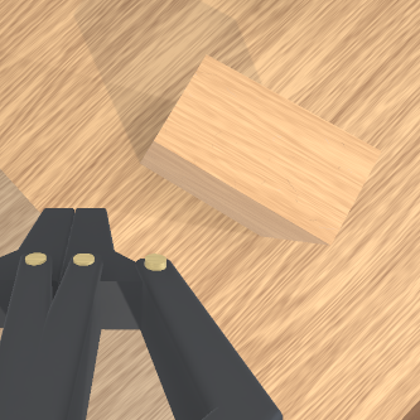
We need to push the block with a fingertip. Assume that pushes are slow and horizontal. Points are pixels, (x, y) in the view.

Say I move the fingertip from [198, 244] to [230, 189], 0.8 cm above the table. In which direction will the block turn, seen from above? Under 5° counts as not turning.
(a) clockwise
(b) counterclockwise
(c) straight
b

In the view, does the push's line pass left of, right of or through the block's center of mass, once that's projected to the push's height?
Right of it

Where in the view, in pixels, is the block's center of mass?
[237, 158]

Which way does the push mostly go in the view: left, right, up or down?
up
